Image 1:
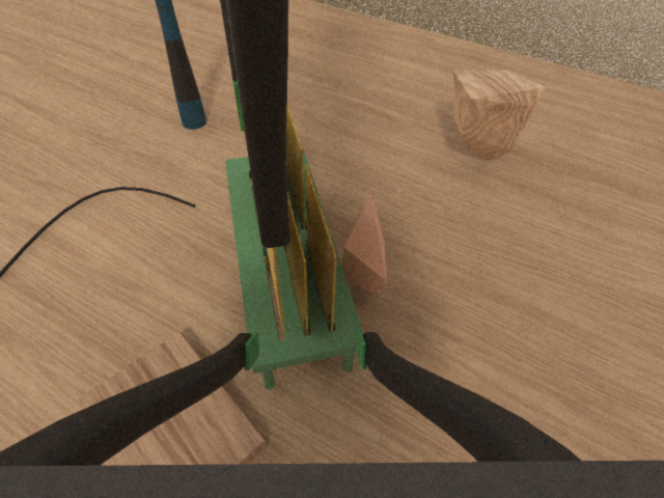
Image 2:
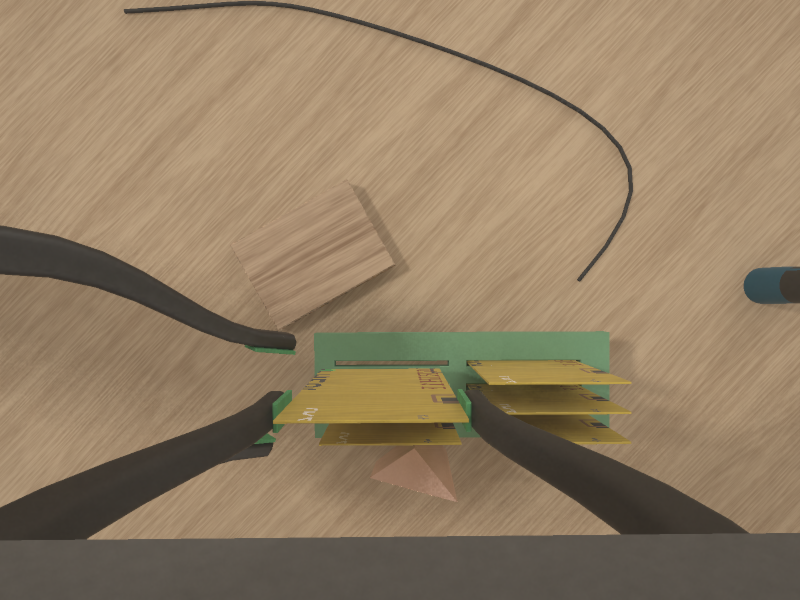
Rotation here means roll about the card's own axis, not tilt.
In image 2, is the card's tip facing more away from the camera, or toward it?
Away
